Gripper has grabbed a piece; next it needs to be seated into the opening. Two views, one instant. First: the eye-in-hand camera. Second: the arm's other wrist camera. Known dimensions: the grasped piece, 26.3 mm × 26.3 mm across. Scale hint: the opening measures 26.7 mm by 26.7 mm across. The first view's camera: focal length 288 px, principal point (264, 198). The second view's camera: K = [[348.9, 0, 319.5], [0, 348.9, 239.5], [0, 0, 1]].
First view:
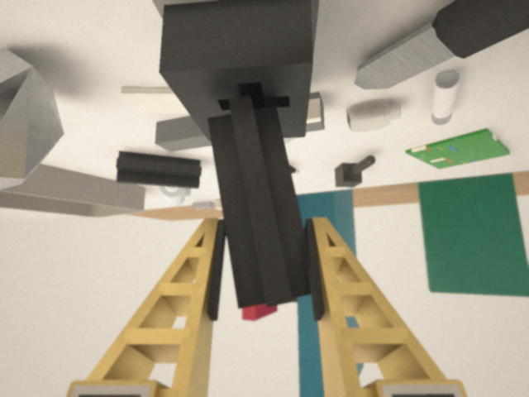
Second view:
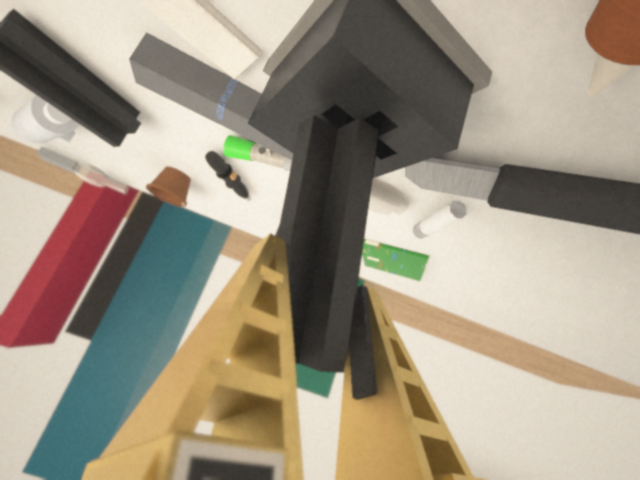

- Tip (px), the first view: (242, 116)
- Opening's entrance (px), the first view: (254, 103)
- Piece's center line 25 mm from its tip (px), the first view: (254, 177)
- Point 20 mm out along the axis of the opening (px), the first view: (254, 154)
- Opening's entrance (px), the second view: (360, 134)
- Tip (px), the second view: (339, 138)
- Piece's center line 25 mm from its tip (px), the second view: (327, 212)
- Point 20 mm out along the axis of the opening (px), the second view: (340, 187)
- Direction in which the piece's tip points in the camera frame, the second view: [0.16, -0.96, 0.22]
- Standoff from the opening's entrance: 4 mm
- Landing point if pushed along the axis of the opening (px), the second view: (343, 128)
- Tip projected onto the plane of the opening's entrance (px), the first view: (242, 108)

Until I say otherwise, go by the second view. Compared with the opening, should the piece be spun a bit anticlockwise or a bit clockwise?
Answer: anticlockwise

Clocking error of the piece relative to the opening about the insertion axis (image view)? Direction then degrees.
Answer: CW 5.1 deg

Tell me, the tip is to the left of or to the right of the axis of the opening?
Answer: Left

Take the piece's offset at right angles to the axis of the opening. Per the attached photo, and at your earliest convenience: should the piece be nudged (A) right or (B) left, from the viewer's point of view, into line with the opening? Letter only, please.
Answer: A

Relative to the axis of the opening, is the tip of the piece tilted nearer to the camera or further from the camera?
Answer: Nearer

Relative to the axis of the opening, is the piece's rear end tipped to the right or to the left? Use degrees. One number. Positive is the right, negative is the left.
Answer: +10.3

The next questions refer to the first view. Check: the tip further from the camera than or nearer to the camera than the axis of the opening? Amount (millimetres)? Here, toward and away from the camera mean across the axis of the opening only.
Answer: Further, 4 mm

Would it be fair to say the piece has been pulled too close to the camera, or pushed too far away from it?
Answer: pushed

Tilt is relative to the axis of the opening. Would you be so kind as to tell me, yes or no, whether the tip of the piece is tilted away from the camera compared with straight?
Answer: Yes

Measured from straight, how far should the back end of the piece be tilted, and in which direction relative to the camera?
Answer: 2.9°, away from the camera
